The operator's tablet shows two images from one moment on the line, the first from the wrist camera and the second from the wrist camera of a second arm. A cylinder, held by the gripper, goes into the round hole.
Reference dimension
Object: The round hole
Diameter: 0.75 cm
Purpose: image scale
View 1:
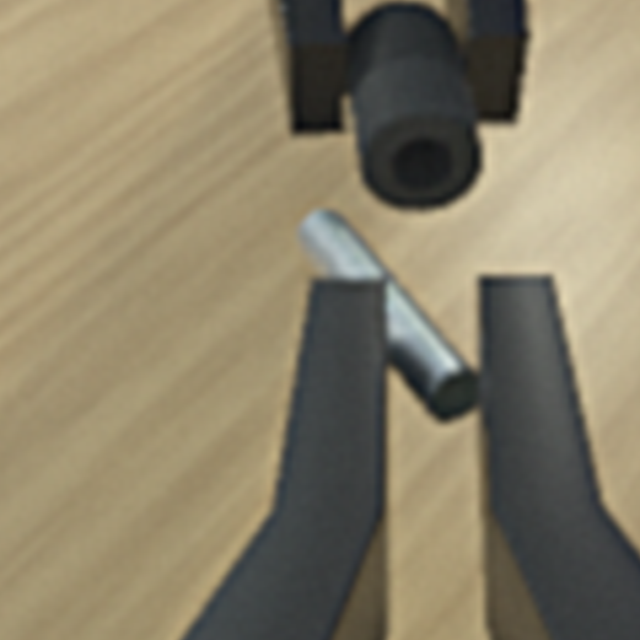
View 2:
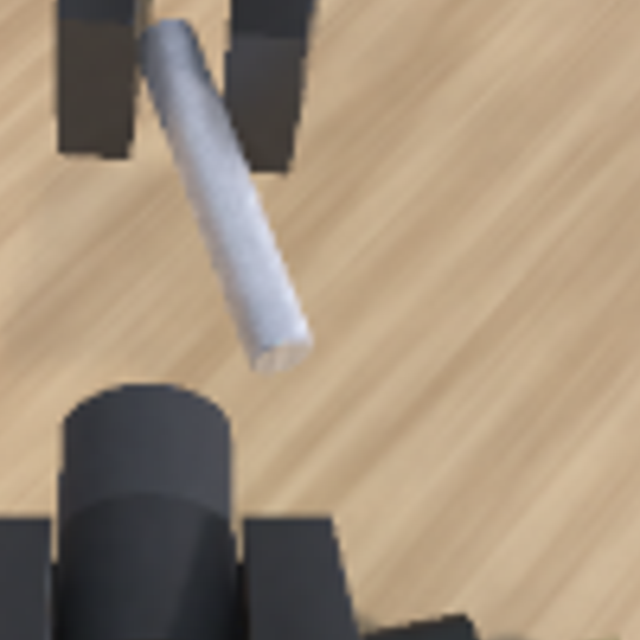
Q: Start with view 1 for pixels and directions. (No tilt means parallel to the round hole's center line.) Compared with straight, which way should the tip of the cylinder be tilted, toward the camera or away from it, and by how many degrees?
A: Toward the camera, 9°
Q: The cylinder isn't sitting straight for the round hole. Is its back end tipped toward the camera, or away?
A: Toward
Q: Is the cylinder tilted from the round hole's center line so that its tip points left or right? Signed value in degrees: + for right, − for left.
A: -18
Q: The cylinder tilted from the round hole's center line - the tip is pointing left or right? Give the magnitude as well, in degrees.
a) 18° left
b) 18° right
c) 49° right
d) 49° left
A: a
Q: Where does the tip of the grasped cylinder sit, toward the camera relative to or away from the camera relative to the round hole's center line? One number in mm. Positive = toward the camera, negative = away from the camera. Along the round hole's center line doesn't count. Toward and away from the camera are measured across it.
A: 0
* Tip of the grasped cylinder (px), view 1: [321, 233]
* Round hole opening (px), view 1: [422, 165]
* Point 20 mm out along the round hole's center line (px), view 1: [444, 280]
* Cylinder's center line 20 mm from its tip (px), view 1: [393, 321]
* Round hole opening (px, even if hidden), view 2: [145, 432]
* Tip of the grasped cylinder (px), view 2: [282, 357]
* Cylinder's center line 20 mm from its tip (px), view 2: [211, 168]
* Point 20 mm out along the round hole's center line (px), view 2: [144, 248]
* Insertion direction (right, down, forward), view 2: [0.00, 0.85, -0.52]
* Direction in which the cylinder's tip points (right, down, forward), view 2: [0.29, 0.89, -0.34]
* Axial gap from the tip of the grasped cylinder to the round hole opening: 9 mm
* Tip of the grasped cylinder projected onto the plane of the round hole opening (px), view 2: [286, 443]
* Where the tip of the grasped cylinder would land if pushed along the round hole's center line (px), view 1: [316, 182]
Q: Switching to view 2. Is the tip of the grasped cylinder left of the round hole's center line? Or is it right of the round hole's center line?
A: Right
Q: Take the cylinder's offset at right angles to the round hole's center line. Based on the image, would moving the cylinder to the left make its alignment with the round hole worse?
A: No
